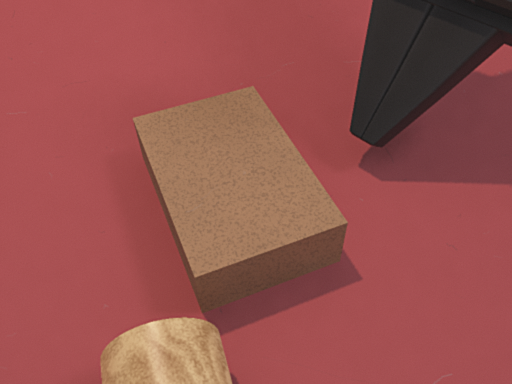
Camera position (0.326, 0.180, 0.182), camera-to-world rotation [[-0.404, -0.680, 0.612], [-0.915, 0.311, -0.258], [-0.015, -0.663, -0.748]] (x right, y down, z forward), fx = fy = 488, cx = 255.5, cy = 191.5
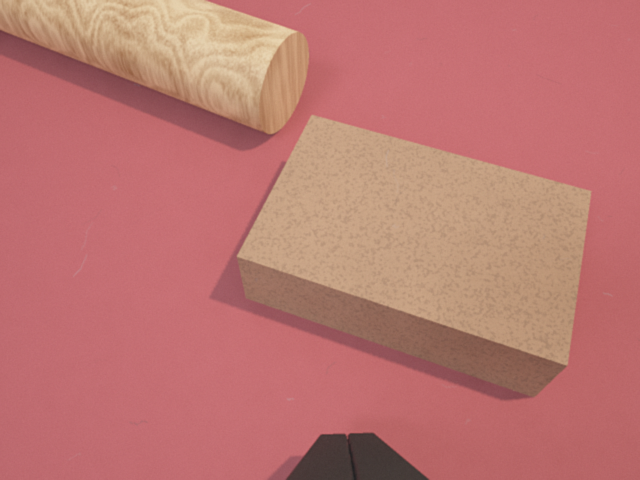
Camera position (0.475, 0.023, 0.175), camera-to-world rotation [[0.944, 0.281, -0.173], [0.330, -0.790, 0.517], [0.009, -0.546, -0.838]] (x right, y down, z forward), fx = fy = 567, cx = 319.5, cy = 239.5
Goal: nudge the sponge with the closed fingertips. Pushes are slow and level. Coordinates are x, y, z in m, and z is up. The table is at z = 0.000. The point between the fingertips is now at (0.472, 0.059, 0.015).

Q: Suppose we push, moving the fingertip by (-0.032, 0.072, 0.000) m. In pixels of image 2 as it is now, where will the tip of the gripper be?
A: (322, 218)

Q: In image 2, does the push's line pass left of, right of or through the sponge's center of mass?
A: Left of it

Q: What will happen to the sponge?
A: It slides, and turns clockwise by about 30° (seen from above).

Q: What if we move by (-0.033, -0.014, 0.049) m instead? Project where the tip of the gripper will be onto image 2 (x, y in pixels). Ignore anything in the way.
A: (176, 411)

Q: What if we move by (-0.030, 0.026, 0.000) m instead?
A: (278, 335)

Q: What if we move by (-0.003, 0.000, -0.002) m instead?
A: (334, 452)
